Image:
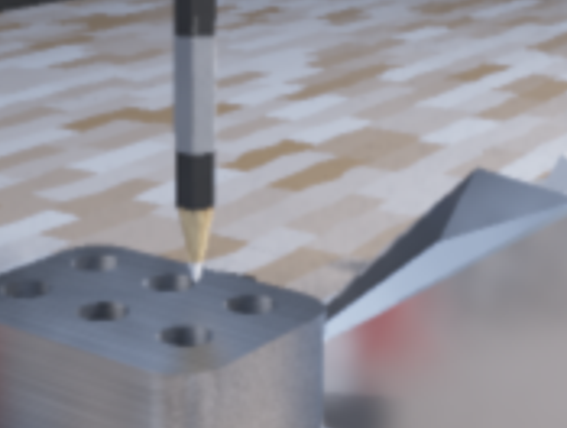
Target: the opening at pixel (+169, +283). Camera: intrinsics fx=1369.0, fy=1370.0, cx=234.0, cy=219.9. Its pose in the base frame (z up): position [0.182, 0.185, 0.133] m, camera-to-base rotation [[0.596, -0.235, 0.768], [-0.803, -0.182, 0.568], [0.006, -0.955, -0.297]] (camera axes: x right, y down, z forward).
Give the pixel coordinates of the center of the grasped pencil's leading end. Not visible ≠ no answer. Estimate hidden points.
[195, 280]
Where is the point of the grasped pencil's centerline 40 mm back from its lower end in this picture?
[194, 34]
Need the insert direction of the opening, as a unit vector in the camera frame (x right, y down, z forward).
[-0.01, 0.95, 0.30]
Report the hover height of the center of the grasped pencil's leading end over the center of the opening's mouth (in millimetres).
2.6 mm
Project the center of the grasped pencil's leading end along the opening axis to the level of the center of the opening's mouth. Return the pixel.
[195, 295]
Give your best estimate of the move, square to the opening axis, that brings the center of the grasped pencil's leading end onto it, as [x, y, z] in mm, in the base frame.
[1.9, 7.0, 0.0]
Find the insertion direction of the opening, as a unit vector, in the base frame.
[0.00, 0.00, -1.00]
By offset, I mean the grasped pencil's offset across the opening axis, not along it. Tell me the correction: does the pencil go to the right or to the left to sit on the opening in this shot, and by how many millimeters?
To the left, 4.3 millimeters
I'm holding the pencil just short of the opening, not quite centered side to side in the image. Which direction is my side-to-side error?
Rightward.
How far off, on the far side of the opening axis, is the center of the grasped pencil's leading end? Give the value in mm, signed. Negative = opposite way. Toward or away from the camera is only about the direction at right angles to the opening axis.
-5.9
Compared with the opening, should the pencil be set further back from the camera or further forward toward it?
Further back
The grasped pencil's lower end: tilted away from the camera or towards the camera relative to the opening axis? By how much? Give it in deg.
0.0 degrees
